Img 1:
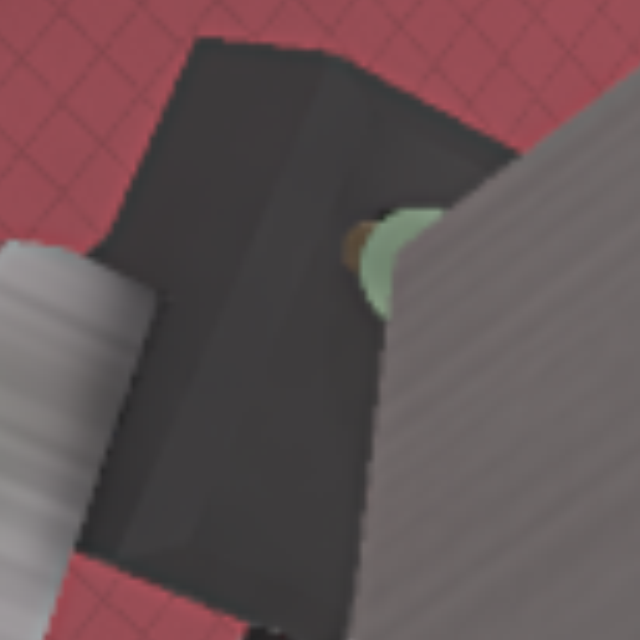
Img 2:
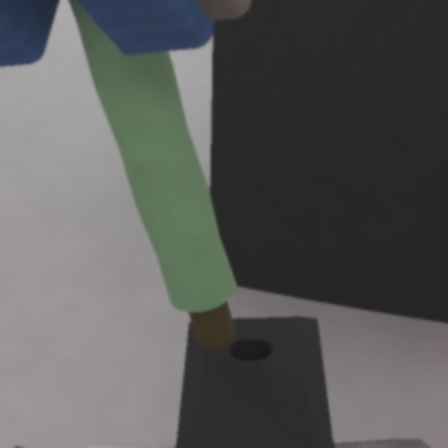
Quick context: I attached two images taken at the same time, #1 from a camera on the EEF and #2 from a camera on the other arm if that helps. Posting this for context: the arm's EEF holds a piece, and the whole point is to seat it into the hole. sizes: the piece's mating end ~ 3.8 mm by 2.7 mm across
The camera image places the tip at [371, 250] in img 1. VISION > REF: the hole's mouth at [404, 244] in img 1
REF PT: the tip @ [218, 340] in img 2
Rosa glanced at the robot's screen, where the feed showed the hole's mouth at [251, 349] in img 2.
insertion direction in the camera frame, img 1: [-0.60, 0.03, 0.80]
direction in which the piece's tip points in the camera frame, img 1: [-0.42, 0.03, 0.91]
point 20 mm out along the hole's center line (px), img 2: [246, 173]
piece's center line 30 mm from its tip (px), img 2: [130, 64]
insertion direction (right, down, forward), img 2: [0.06, 0.94, 0.35]
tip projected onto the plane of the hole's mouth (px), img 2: [219, 358]
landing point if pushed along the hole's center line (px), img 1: [345, 245]
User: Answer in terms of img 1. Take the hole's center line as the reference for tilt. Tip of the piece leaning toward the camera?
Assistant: No
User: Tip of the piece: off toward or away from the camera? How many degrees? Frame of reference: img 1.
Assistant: Away, 11.4°
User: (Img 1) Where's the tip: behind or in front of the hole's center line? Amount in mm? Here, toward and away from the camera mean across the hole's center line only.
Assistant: in front, 3.3 mm
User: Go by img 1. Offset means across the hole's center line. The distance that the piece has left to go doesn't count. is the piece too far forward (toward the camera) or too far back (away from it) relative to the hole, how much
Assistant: too far forward, 3.3 mm
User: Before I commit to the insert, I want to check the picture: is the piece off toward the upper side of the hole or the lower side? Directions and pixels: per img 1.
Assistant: It's off toward the lower side in the picture.
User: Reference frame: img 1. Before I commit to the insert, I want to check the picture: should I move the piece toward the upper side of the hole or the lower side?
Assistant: Move it toward the upper side in the picture.
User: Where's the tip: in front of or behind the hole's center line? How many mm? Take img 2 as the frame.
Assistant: in front, 1.3 mm
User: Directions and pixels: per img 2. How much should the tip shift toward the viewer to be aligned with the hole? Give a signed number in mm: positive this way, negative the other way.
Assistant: -1.3
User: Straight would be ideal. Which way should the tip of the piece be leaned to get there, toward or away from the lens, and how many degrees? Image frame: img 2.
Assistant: Toward the lens, 5.3°
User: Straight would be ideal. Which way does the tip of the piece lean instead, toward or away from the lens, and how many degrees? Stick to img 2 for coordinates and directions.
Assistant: Away from the lens, 5.3°
